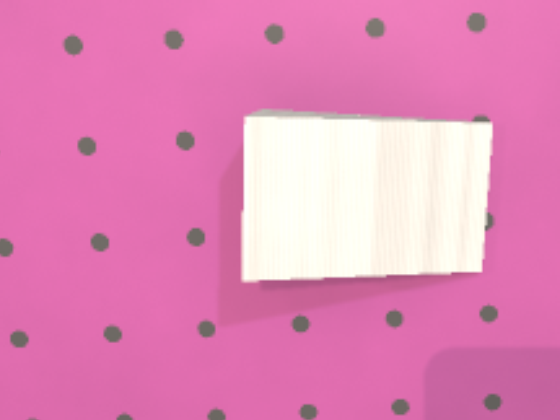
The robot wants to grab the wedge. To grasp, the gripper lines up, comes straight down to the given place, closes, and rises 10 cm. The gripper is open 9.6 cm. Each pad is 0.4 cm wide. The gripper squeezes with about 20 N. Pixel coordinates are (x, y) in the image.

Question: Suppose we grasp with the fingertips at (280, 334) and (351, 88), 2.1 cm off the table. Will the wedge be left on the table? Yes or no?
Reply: No
